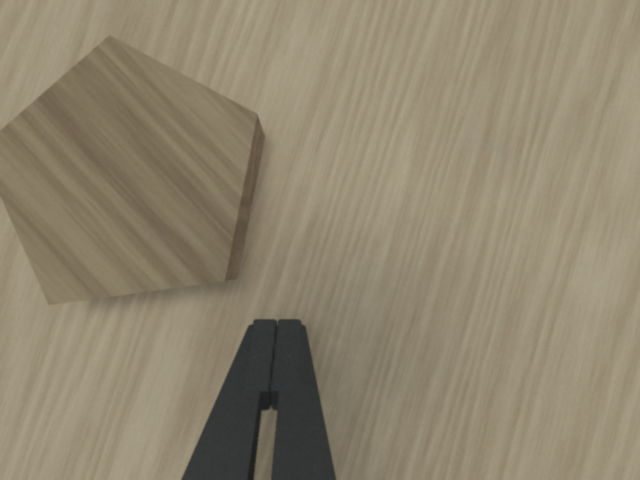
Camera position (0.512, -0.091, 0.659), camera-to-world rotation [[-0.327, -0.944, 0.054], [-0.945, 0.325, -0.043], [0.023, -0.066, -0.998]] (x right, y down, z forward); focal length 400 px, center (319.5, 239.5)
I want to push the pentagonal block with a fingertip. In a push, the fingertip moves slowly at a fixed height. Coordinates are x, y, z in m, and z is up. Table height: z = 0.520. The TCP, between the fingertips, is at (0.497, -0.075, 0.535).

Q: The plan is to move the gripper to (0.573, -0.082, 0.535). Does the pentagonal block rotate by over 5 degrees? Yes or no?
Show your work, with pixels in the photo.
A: The push goes from (277, 328) to (222, 93).
In the photo, it goes mostly up.
The center of mass is at (139, 182). Projected to the push's height, it's at (132, 179).
The push's line passes right of the center of mass.
Pushing up, right of the center of mass, turns it counterclockwise.
Answer: Yes
